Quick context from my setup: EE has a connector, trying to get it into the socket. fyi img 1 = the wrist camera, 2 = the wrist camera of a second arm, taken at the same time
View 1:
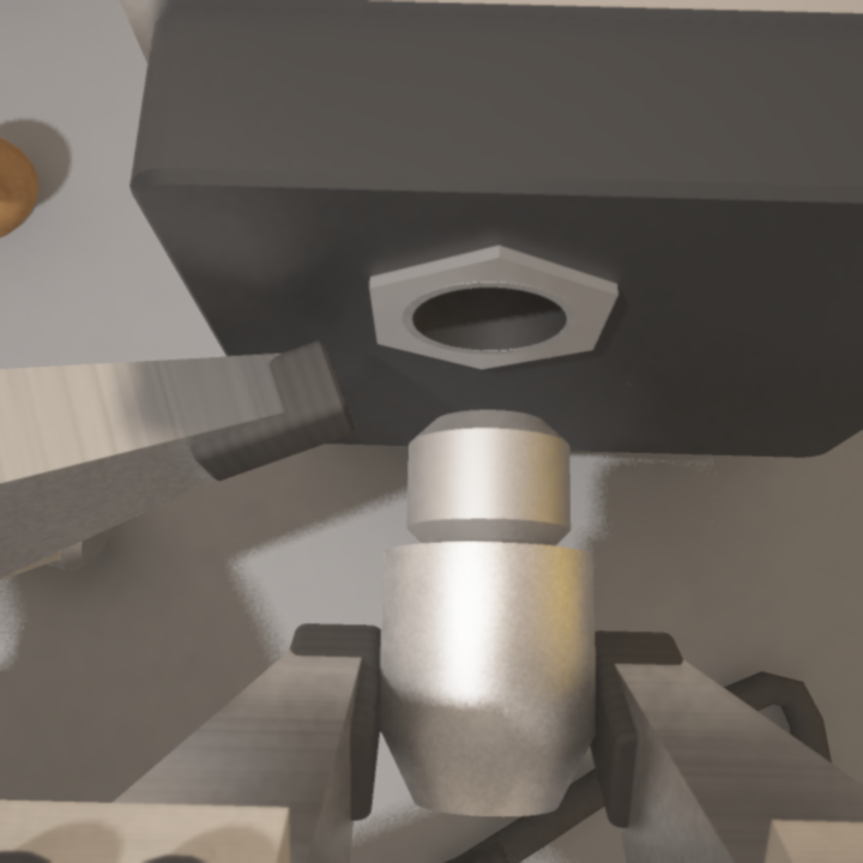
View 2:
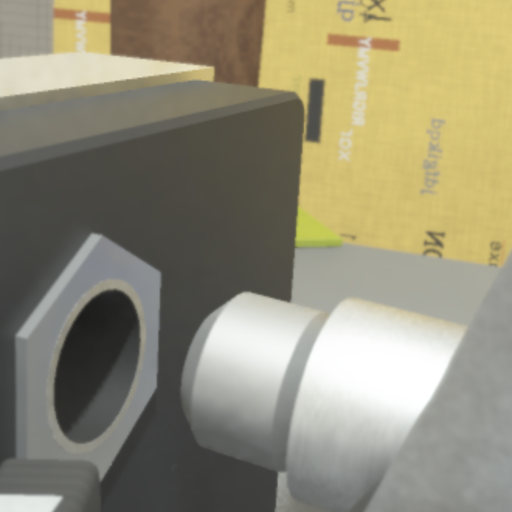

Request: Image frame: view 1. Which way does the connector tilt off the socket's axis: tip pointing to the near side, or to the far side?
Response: Near side
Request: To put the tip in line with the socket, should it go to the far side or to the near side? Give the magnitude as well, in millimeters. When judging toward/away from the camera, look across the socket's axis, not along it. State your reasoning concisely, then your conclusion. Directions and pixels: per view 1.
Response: View 1: tip at (489, 424), socket at (489, 321)
View 2: tip at (207, 363), socket at (99, 366)
Let g be the gap along the axis, d the offset away from view 1's camera, and s the offset to the right in view 1
s ≈ 0.1 mm
In view 1 it looks 11.1 mm out along the axis: 0.91 g + 0.41 d = 11.1
In view 2 it looks -3.0 mm across the axis (down is positive): 0.87 d - 0.5 s = -3.0
Solving: g = 13.7 mm, d = -3.4 mm
So: 3.4 mm to the far side
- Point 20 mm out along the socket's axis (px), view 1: (487, 489)
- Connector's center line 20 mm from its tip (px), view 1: (487, 613)
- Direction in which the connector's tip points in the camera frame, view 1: [0.02, -0.97, 0.24]
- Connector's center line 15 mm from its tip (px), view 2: (336, 401)
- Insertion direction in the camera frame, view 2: [-0.92, -0.17, 0.35]
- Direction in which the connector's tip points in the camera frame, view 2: [-0.92, -0.22, 0.33]
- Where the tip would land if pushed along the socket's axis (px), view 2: (100, 338)
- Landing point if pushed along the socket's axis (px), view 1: (490, 309)
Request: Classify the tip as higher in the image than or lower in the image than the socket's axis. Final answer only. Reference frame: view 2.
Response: Higher
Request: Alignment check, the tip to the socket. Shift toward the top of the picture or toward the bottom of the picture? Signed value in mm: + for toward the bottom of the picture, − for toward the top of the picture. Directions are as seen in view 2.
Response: 3.0
